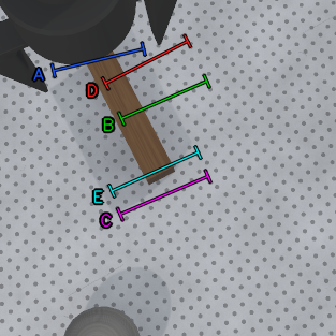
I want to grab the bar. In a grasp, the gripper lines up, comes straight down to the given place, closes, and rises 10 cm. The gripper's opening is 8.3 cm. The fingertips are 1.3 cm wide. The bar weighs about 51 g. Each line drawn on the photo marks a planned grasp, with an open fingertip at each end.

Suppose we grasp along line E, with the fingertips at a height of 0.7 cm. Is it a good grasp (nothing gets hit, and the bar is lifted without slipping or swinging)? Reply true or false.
true
